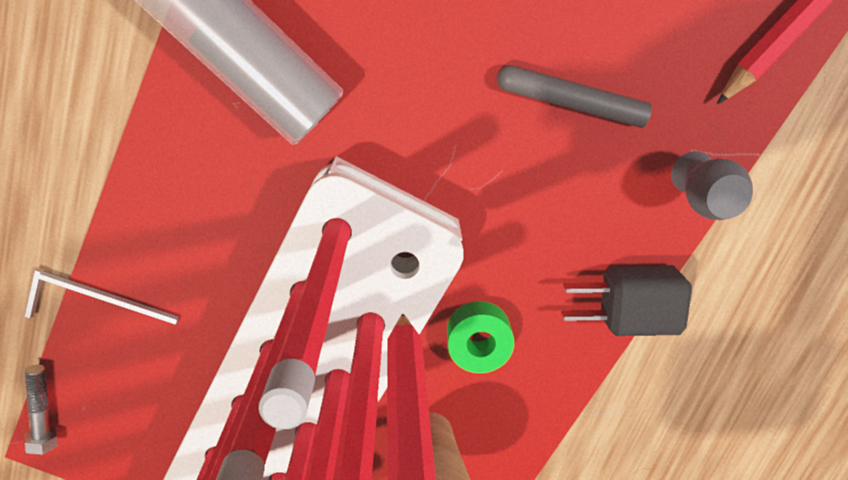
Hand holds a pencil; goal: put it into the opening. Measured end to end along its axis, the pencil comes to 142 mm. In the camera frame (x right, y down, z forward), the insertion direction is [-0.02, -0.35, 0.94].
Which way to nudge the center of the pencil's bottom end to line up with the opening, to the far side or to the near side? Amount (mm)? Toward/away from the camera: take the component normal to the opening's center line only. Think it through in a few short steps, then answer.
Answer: Leading end at [402, 314], opening at [405, 265]
Gap along the axis ≈ 41.6 mm
Pushed straight in, it lands at [404, 264]
Its miss has a component of 0.8 px to the near side
Scale that way ≈ 2.45 px/mm
Offset = 0.8 / 2.45 = 0.3 mm
Final answer: far side, 0.3 mm
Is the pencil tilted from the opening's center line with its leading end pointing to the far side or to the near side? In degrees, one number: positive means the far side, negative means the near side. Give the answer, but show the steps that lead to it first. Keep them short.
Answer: Leading end at [402, 314]
50 mm back along its center line: [407, 407]
If it were straight, that would be at [400, 405]
The difference has a component of 1.7 px to the far side
At about 3.39 px/mm, that's 1.7 / 3.39 = 0.5 mm
Its back end leans asin(0.5 / 50) = 1° that way, so its leading end points to the near side
Final answer: -1
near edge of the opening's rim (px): [405, 251]
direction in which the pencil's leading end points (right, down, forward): [-0.05, -0.36, 0.93]
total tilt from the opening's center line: 2°
